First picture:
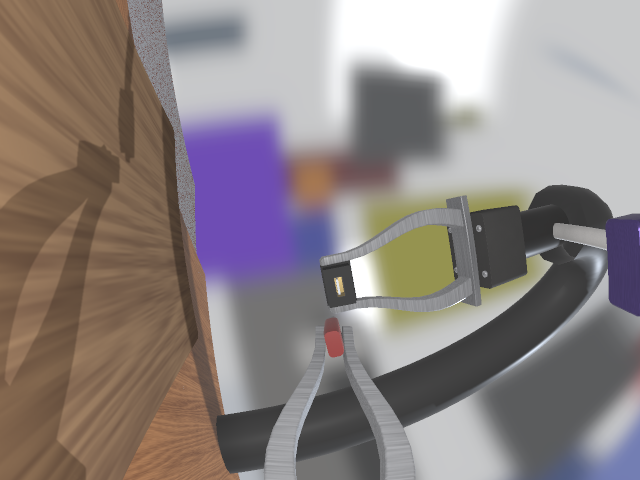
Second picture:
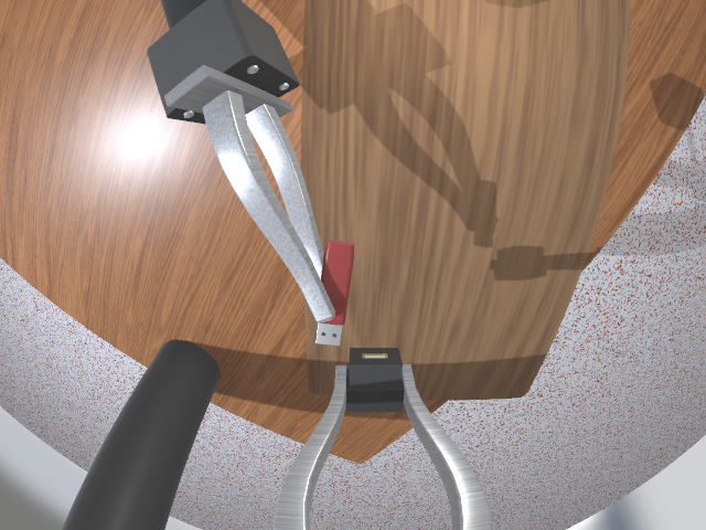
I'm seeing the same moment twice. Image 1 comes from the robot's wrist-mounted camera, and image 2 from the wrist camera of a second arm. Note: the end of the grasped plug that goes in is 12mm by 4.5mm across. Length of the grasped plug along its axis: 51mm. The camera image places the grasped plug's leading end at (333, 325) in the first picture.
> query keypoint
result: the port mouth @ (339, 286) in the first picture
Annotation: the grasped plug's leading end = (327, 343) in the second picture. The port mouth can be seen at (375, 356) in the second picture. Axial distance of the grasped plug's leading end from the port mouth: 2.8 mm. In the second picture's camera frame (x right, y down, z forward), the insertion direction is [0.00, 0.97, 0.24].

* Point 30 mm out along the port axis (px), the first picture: (342, 297)
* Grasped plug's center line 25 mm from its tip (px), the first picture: (333, 333)
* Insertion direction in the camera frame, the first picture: [0.01, -0.03, 1.00]
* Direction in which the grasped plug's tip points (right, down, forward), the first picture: [0.03, 0.10, 0.99]
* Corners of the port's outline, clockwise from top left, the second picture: (362, 353), (387, 353), (388, 358), (362, 358)
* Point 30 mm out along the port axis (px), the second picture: (376, 297)
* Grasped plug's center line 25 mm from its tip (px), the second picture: (333, 296)
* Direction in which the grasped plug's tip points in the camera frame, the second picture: [-0.14, 0.96, 0.24]
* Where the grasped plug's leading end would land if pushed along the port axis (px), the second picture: (328, 347)
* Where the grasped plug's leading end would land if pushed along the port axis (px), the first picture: (333, 324)
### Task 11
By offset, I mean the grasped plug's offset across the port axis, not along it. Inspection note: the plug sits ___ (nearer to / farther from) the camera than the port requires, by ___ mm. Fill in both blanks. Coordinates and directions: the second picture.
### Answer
Farther from, 9 mm
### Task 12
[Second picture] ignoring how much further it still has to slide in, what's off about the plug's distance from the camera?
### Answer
it's too far
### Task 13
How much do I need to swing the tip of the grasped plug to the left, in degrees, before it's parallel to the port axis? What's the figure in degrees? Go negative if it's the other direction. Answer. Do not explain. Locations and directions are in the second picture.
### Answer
-8
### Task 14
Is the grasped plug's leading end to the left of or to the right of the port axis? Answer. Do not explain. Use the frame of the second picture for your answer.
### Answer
Left
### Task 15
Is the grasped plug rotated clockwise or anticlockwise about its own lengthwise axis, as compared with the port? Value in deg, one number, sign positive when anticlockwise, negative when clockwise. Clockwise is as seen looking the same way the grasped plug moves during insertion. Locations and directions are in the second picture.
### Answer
3
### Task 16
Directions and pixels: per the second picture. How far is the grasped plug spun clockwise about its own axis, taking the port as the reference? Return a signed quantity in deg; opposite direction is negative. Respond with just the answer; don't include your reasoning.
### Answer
-3
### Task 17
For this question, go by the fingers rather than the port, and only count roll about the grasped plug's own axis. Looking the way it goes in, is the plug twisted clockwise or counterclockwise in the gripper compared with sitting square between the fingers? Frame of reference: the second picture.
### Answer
It's twisted counterclockwise in the gripper.
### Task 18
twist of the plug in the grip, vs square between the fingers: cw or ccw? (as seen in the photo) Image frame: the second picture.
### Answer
ccw
